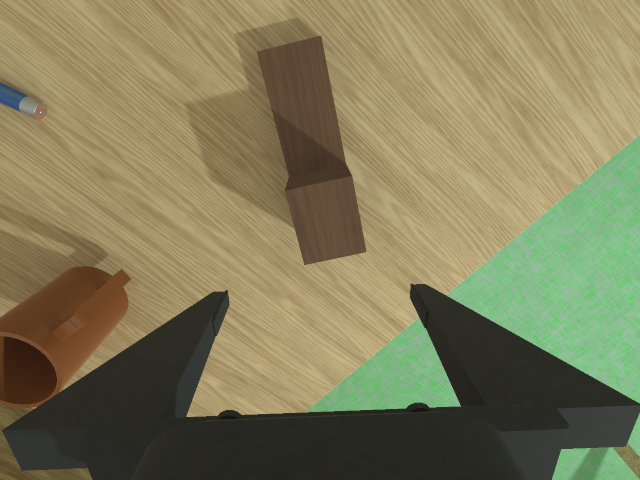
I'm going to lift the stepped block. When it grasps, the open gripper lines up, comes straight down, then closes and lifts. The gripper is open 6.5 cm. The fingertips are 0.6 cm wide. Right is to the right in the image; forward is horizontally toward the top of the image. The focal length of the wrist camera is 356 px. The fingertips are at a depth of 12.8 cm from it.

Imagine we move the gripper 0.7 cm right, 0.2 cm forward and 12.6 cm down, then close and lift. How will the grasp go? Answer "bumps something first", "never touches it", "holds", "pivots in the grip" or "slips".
never touches it

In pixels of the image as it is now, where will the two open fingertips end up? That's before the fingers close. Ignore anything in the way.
[278, 197] and [373, 194]

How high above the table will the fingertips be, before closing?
6.8 cm

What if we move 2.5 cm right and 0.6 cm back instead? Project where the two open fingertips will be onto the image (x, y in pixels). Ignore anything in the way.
[298, 311] and [475, 304]

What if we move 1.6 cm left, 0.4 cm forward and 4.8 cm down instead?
[216, 237] and [352, 232]

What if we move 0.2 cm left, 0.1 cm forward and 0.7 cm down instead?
[228, 286] and [401, 279]

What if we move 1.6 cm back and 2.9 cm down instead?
[246, 294] and [390, 288]

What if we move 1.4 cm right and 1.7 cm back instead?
[271, 336] and [443, 330]

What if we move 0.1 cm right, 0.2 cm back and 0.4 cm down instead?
[233, 296] and [409, 290]

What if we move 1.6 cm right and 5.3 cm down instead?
[284, 241] and [415, 236]
